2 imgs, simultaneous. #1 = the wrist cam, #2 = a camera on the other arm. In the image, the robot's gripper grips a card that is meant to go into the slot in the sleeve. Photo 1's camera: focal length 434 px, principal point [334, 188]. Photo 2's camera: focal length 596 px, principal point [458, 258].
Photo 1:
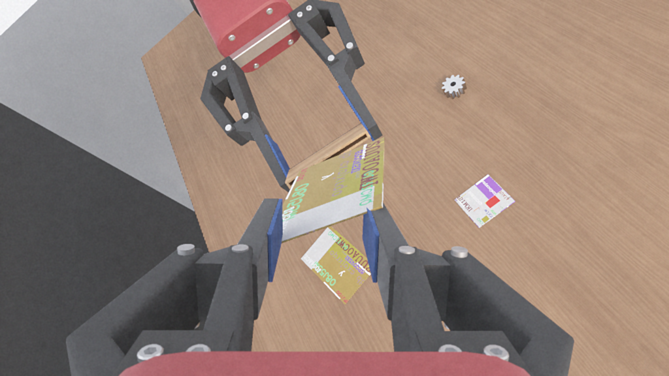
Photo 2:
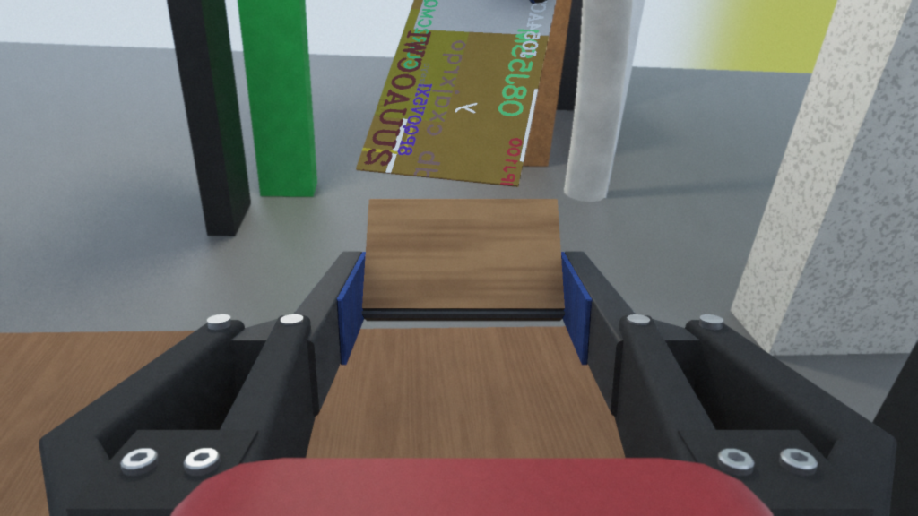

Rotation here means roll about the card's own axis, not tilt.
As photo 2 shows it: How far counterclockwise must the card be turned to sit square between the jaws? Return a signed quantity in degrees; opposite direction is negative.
+26.4

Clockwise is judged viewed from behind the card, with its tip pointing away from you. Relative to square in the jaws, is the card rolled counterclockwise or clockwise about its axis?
Counterclockwise

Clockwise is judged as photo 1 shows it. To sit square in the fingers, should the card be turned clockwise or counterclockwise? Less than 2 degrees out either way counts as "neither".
Clockwise

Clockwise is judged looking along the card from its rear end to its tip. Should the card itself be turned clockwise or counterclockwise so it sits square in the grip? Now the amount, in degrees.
26.4 degrees clockwise
